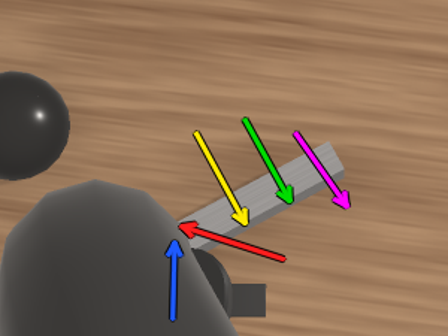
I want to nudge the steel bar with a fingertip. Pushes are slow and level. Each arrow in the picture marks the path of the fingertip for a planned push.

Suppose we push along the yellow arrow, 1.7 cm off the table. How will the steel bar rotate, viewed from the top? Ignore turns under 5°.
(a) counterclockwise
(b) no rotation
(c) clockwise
a
